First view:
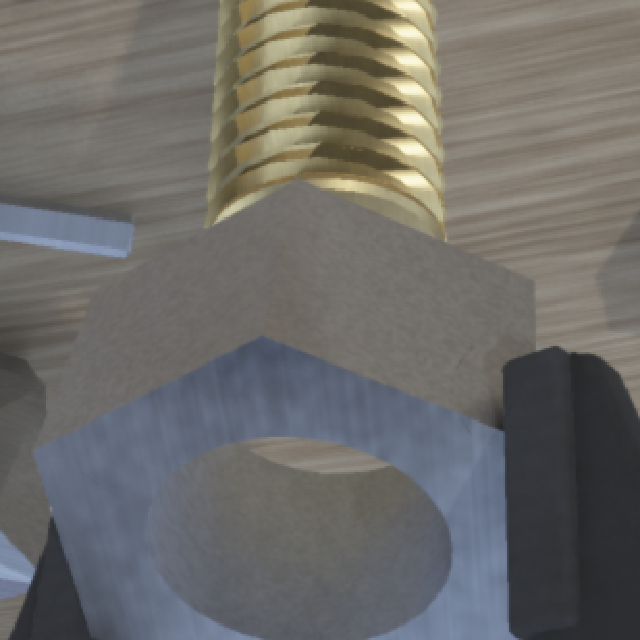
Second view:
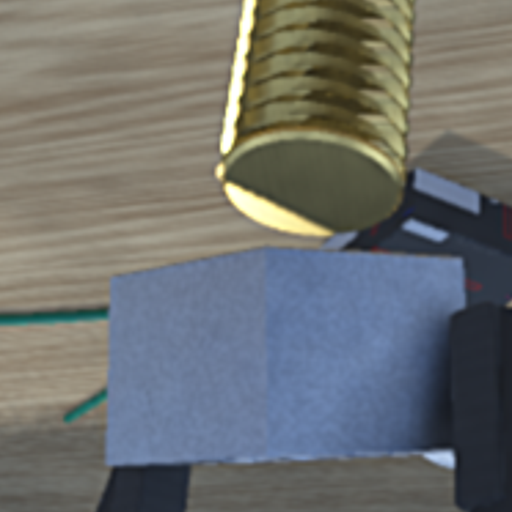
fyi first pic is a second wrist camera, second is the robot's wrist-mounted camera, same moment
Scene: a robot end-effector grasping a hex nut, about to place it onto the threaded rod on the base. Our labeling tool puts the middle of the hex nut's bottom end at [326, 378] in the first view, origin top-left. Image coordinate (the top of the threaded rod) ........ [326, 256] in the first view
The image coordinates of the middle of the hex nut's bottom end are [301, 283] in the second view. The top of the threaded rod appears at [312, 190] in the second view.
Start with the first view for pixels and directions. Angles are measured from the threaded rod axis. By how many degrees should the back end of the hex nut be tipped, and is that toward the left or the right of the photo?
5.9°, toward the right.

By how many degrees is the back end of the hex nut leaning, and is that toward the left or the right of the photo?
5.9°, toward the left.

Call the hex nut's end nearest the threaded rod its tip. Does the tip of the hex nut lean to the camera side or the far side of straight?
It leans to the far side, by 18.3°.
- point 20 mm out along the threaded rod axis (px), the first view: [325, 441]
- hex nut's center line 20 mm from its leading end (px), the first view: [299, 544]
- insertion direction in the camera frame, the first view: [-0.04, -0.82, 0.57]
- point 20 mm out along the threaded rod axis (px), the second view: [296, 333]
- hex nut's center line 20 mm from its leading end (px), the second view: [304, 454]
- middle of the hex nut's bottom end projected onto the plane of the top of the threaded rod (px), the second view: [311, 189]
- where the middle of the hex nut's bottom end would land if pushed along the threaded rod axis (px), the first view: [327, 257]

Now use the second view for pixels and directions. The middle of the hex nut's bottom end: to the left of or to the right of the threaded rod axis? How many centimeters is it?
0.0 cm

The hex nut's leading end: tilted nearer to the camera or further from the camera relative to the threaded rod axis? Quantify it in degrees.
nearer, 17.8°

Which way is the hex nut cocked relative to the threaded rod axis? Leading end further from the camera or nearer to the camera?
nearer
